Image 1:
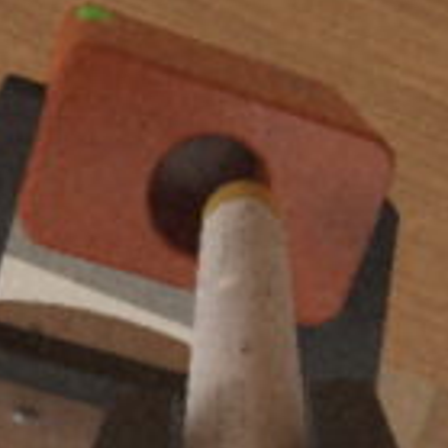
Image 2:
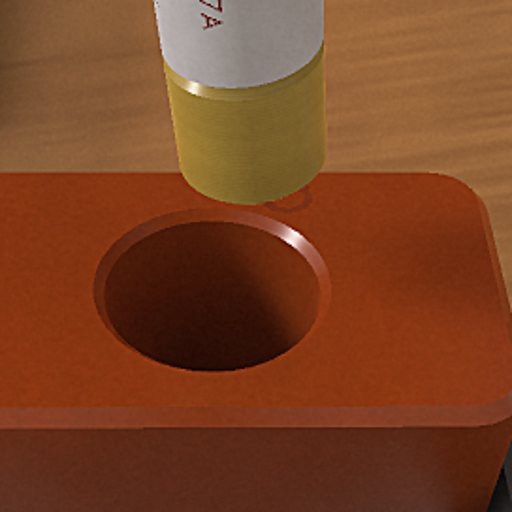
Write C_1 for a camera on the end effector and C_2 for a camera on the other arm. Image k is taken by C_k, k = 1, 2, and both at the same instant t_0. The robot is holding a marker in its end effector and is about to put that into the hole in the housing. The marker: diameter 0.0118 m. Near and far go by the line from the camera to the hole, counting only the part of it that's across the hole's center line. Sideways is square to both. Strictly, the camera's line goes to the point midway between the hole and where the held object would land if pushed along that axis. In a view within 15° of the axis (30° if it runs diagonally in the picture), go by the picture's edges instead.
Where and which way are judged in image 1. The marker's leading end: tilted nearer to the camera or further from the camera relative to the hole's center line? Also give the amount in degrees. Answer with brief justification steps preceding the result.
If it were straight, the marker would be seen about 17° from end-on
It's seen about 15° from end-on
Its tail end leans 17 - 15 = 2° nearer to the camera, so its leading end points further from the camera
Answer: Further, 2°
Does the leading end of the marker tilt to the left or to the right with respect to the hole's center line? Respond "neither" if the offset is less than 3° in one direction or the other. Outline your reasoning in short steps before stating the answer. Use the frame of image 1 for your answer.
Leading end at (243, 219)
50 mm back along its center line: (244, 335)
If it were straight, that would be at (292, 336)
The difference has a component of 44.4 px to the left
At about 8.67 px/mm, that's 44.4 / 8.67 = 5.1 mm
Its tail end leans asin(5.1 / 50) = 6° that way, so its leading end points to the right
Answer: Right
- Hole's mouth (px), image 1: (212, 199)
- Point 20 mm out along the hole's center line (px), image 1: (225, 235)
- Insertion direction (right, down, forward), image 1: [-0.10, -0.46, 0.88]
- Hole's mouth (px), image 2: (212, 284)
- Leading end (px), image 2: (253, 163)
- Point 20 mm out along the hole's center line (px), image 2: (213, 81)
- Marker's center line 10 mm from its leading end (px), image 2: (243, 52)
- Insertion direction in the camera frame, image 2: [-0.01, 0.59, 0.81]
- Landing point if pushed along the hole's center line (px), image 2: (249, 275)
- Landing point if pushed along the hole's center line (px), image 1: (234, 198)
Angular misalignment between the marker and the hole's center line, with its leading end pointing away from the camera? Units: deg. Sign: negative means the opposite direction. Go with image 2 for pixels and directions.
+2
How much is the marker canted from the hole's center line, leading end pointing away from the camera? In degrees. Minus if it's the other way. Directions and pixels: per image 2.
+2
